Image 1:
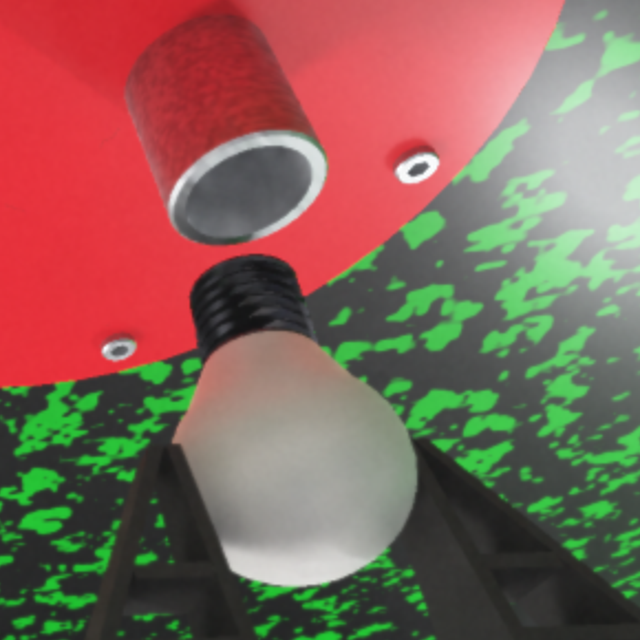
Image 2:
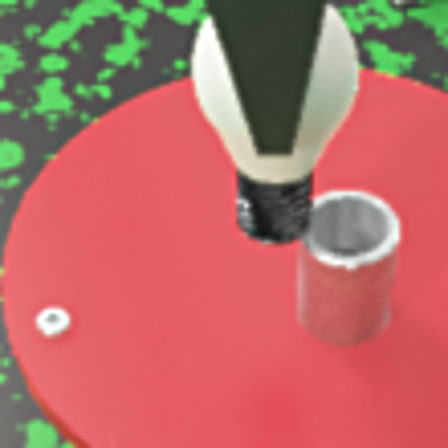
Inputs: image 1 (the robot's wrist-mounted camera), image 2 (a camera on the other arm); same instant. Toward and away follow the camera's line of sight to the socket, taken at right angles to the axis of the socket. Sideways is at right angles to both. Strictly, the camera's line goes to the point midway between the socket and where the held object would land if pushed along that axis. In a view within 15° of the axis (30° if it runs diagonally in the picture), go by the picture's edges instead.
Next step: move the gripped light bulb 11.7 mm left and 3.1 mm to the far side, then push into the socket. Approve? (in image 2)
Not yet. That move goes the wrong way. Tilt the gripped light bulb's rear end 8° to the near side, pivoting on its leading end. Shift the gripped light bulb 11.7 mm right and 3.1 mm to the far side. Then slide it straight in.
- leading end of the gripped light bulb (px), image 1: (241, 288)
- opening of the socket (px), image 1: (248, 193)
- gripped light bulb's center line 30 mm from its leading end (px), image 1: (295, 507)
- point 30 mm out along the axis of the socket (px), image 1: (348, 417)
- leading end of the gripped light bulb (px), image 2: (274, 224)
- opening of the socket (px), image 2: (348, 225)
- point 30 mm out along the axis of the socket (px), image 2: (358, 68)
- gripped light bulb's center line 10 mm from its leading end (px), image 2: (275, 169)
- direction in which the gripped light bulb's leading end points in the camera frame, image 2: [-0.07, 0.63, 0.77]
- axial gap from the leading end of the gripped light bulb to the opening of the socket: 2.9 mm
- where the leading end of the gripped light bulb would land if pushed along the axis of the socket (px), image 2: (274, 237)
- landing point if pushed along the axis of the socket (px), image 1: (234, 269)

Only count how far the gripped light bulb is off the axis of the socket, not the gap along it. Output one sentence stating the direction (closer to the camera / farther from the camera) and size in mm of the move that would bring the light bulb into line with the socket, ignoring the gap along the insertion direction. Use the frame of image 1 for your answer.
Move it 11.3 mm closer to the camera.

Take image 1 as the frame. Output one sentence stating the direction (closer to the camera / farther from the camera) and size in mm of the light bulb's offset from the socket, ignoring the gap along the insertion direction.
The light bulb is 11.3 mm farther from the camera.
